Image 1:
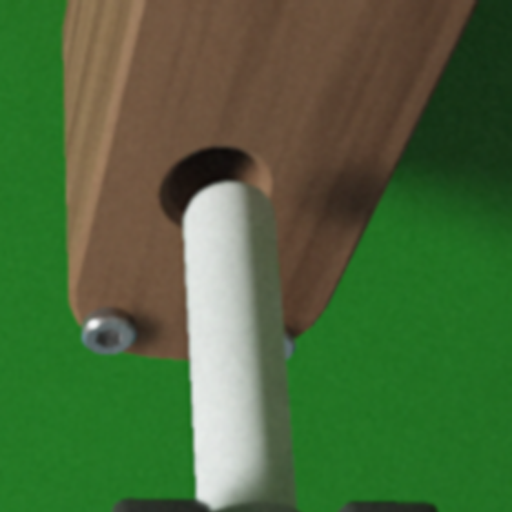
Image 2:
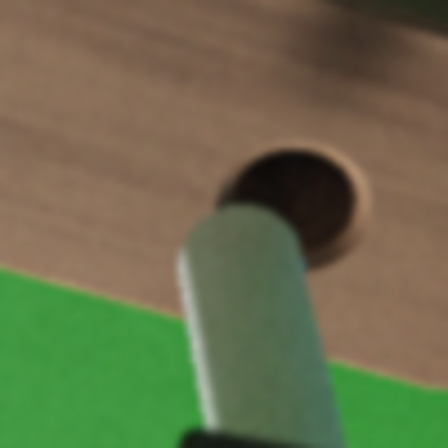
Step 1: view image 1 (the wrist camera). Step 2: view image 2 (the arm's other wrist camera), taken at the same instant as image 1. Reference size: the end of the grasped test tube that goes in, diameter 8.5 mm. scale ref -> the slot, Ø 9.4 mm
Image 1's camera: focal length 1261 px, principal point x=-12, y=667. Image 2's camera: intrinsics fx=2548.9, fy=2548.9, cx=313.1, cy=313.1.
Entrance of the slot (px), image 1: x=215, y=191
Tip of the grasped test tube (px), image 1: x=228, y=209
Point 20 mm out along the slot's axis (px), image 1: x=229, y=345
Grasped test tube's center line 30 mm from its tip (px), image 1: x=246, y=490
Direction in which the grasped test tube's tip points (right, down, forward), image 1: [0.01, -0.94, 0.33]
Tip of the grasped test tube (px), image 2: x=237, y=250
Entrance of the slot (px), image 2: x=294, y=209
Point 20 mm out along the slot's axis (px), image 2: x=300, y=373
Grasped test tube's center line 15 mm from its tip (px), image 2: x=265, y=383
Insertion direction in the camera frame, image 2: [-0.03, -0.58, 0.82]
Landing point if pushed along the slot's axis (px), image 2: x=237, y=196
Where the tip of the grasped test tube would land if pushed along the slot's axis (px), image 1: x=223, y=157
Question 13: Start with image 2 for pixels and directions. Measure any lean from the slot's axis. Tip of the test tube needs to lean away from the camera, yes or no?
Yes
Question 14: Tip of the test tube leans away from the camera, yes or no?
No
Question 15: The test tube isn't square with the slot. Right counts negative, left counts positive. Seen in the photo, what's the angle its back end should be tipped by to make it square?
6.8°
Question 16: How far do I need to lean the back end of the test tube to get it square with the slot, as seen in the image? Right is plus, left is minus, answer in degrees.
-6.8°
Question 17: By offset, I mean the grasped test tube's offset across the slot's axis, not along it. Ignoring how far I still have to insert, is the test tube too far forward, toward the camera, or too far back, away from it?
It's too far forward.
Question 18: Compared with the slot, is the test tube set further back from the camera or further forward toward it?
Further forward
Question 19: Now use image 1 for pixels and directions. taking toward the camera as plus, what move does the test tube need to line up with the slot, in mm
-4.1 mm
